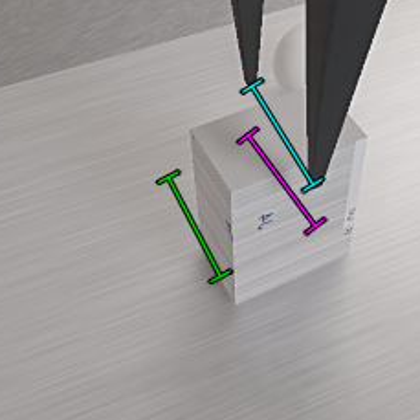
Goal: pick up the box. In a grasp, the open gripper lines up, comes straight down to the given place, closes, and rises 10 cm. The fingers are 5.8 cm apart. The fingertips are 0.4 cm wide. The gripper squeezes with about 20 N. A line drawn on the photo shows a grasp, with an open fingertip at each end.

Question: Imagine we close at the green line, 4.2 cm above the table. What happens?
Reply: The fingers miss it, and close on air.
